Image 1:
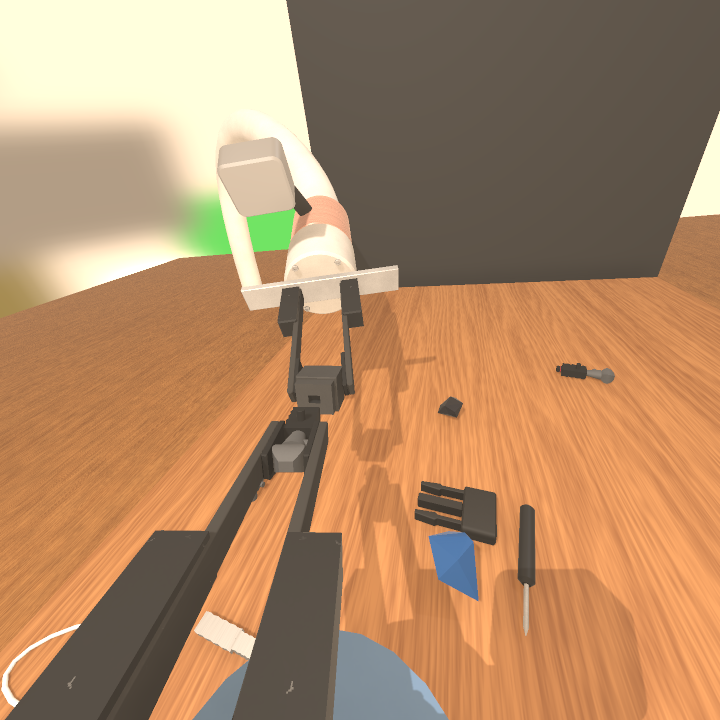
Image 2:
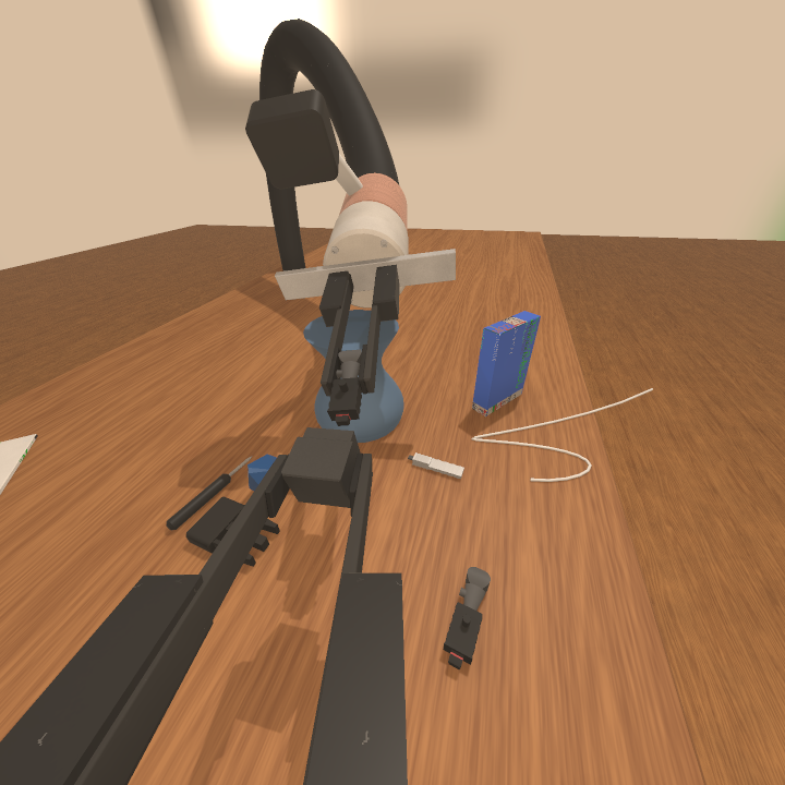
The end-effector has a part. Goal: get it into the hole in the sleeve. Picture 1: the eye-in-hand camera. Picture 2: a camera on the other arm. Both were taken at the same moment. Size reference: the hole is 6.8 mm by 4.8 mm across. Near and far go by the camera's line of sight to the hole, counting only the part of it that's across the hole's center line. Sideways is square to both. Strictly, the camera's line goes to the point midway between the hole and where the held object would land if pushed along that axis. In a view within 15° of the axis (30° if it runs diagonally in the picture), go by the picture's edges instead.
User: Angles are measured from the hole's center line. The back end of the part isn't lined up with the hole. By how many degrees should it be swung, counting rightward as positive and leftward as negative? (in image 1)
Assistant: -4°
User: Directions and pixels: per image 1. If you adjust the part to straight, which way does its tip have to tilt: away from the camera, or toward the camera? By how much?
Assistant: Toward the camera, 8 degrees
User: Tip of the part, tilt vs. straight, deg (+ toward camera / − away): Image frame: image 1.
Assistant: -8°
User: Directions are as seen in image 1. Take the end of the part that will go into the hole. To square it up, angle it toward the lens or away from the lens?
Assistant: Toward the lens
